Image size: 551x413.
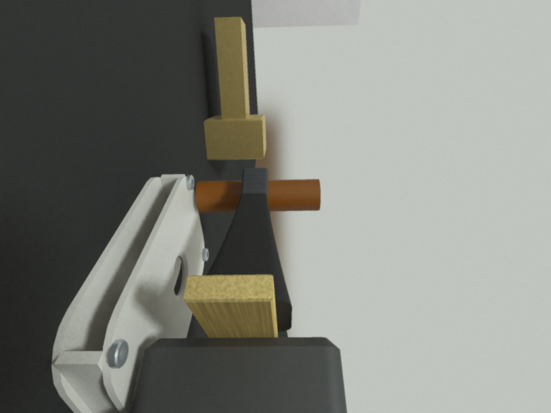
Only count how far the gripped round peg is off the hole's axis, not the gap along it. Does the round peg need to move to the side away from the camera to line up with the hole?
No
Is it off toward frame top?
Yes
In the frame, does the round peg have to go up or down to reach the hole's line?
It has to go down in the frame.
